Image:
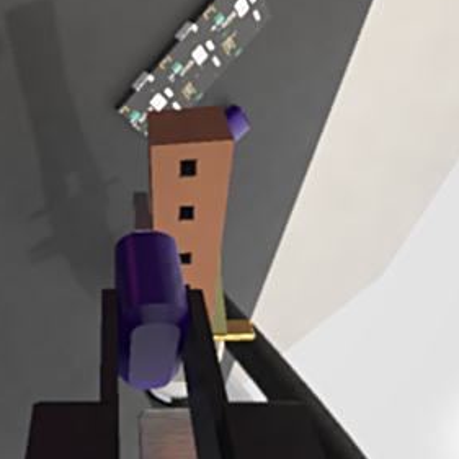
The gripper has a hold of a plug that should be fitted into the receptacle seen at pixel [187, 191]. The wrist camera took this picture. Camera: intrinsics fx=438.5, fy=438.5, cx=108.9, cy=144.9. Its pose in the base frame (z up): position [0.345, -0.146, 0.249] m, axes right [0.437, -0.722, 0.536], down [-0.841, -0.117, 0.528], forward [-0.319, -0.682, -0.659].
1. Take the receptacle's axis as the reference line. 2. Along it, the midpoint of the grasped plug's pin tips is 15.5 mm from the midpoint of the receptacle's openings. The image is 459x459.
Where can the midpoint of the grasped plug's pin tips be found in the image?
(137, 223)

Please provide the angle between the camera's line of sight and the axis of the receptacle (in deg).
47°

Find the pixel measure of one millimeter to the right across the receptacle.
3.0

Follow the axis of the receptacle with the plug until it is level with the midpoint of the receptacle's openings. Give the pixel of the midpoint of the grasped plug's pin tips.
(135, 187)

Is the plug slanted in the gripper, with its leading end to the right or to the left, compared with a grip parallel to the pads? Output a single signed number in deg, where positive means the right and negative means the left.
-2

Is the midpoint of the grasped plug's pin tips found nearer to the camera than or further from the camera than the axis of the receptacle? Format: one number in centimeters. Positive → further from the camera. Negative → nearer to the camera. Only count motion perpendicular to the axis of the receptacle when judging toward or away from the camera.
-0.54

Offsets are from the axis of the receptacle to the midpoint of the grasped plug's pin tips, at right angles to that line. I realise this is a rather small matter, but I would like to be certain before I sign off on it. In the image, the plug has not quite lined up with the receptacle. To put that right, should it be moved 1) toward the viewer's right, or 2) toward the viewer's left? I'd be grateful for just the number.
1

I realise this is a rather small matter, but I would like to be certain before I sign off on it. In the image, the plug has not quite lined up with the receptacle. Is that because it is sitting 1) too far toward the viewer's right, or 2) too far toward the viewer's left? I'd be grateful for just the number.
2

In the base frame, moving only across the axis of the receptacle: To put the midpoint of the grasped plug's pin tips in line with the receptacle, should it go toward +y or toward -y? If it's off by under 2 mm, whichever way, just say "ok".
-y

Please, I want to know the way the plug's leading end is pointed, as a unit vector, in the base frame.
[0.27, -0.44, -0.86]

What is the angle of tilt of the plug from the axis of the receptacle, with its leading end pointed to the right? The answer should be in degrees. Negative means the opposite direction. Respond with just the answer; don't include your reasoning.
-1

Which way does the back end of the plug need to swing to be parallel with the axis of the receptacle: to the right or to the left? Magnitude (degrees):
Left, 1°

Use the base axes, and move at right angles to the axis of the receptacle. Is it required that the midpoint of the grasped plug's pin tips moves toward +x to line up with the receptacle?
Yes

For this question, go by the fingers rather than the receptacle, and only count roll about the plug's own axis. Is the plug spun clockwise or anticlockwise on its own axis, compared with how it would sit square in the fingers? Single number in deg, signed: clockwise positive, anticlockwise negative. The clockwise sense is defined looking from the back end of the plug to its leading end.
0

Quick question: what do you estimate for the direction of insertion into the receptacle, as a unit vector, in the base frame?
[0.29, -0.44, -0.85]

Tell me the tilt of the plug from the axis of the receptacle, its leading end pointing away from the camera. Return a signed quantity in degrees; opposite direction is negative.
1
